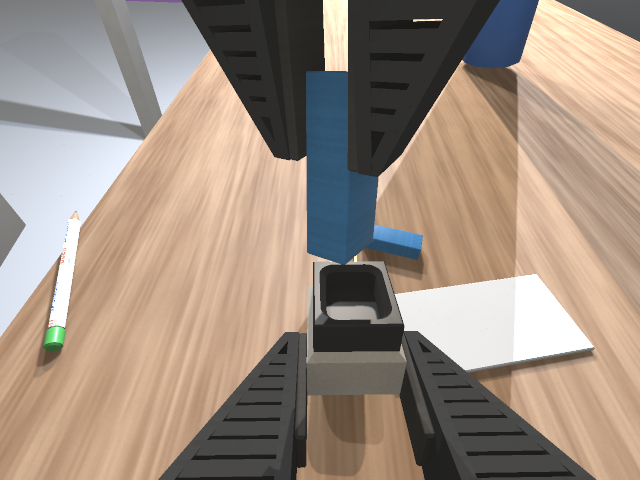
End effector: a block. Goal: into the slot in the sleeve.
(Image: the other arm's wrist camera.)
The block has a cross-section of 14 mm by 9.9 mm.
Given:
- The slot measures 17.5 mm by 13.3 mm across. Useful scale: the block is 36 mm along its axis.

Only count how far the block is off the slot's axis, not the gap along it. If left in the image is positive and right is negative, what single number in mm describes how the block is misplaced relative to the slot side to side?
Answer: +3 mm
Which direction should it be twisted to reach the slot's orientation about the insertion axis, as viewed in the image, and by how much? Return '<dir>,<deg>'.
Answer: counterclockwise,34
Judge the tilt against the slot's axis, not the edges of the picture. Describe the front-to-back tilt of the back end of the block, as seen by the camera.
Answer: Leaning away from the camera
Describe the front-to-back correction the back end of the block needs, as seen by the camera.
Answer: Leaning toward the camera
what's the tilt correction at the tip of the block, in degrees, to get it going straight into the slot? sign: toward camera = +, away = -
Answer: -6°
